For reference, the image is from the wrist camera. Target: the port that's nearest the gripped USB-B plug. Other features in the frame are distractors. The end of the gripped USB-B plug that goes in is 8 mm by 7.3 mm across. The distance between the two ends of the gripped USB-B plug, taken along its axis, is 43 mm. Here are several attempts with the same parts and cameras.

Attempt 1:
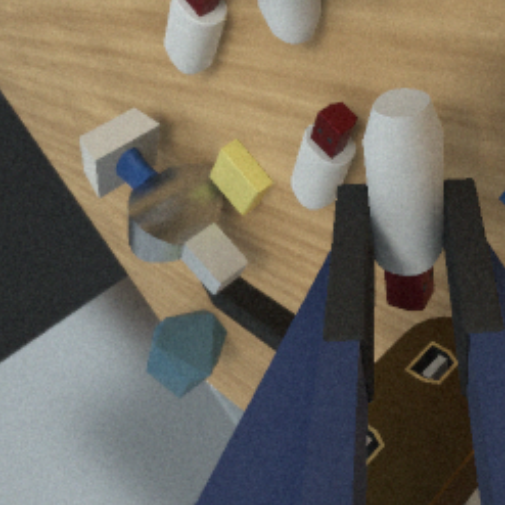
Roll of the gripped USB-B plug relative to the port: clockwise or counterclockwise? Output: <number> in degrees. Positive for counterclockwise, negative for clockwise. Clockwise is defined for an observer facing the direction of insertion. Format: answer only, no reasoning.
18

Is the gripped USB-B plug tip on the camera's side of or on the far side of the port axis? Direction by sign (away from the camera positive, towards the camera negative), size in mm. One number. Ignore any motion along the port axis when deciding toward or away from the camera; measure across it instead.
-0.8

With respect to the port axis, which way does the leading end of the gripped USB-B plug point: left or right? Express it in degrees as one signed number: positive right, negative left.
-8

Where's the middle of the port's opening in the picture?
(433, 364)

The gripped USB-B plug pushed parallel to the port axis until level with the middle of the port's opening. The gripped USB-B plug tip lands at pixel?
(429, 368)

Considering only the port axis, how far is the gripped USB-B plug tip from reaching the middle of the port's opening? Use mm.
23.7 mm

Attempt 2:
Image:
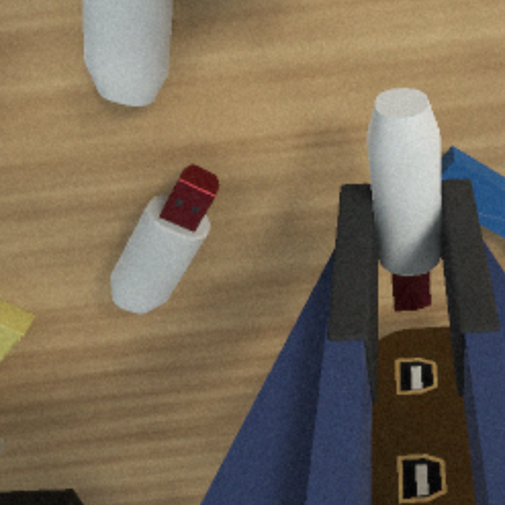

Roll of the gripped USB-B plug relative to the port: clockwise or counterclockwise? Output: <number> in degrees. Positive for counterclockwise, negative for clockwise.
0

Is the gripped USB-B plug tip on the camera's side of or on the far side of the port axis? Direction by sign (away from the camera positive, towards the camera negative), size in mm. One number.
0.0

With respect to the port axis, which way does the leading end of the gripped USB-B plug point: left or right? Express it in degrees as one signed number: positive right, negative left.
0

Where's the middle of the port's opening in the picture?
(416, 375)

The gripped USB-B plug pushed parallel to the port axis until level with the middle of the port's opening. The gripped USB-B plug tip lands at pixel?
(416, 375)

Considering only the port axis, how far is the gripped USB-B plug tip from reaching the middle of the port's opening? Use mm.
25.2 mm

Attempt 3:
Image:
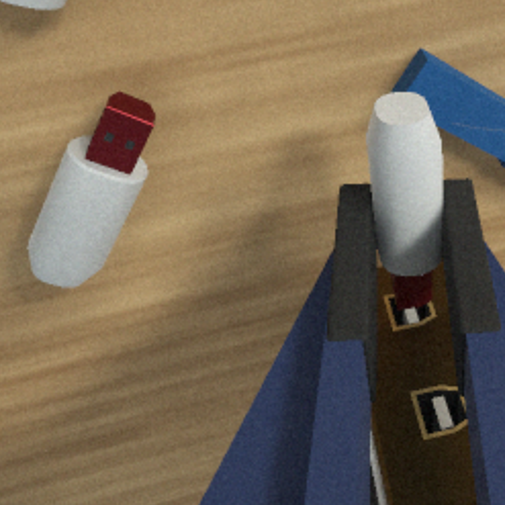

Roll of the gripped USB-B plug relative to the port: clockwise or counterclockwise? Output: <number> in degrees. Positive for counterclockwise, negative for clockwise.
-3

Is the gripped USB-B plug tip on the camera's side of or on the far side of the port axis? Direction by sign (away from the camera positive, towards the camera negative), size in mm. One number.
1.2

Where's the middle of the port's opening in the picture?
(410, 308)

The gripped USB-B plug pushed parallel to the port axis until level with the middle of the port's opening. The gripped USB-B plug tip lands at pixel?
(412, 304)

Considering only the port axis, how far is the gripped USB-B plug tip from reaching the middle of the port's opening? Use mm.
3.1 mm

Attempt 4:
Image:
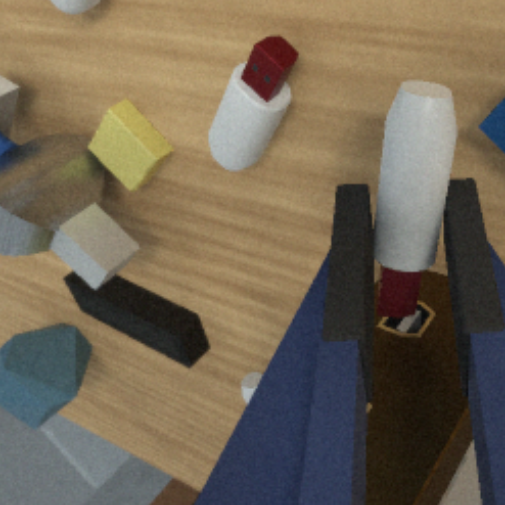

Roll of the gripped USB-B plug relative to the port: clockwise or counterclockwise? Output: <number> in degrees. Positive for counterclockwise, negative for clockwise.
32

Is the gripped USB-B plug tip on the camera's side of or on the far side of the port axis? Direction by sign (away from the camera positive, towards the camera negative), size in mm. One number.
-3.0

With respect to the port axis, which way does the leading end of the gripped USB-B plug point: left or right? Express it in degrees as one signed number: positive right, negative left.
-12

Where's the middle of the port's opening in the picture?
(408, 317)

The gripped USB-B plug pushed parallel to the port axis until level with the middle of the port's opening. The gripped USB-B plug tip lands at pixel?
(398, 329)

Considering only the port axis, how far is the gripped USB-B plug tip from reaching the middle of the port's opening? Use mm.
7.0 mm

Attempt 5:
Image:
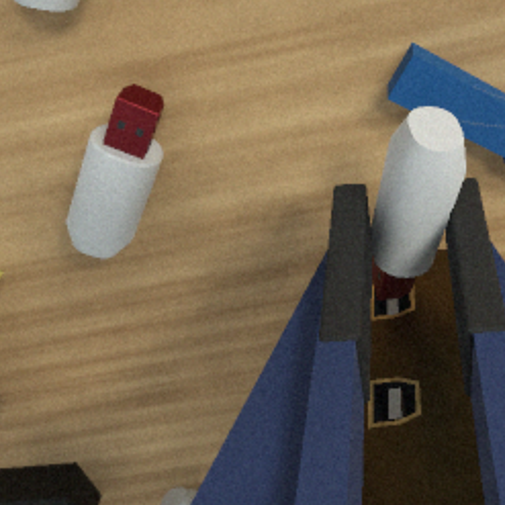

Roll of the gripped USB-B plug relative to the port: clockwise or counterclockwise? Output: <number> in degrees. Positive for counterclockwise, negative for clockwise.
12

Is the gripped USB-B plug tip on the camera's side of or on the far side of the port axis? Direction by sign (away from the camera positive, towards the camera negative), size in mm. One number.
1.4

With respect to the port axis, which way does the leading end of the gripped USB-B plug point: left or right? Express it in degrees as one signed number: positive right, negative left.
-15

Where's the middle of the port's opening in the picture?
(392, 300)

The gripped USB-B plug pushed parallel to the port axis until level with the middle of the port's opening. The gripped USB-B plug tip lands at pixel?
(393, 294)

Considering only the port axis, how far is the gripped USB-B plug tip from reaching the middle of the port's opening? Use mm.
3.5 mm

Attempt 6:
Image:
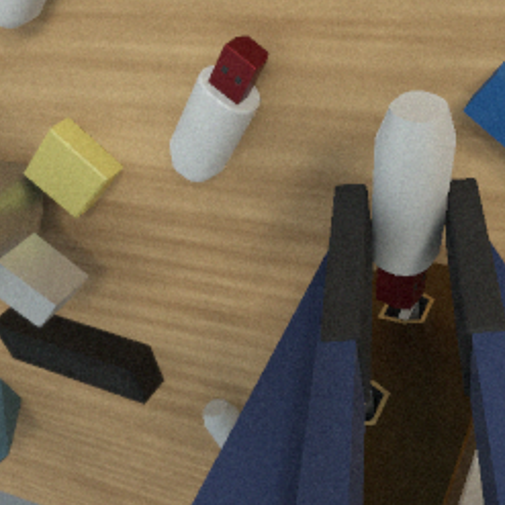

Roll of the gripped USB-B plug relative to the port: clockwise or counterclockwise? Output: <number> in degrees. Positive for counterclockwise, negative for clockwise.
-9

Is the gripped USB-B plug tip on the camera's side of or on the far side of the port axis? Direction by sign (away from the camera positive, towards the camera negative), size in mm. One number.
-0.8

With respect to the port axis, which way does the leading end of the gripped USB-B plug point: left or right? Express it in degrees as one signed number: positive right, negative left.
-6

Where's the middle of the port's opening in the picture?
(407, 305)

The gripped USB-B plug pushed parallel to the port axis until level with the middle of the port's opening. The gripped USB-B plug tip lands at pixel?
(402, 308)

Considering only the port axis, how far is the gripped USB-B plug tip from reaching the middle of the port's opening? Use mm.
4.0 mm
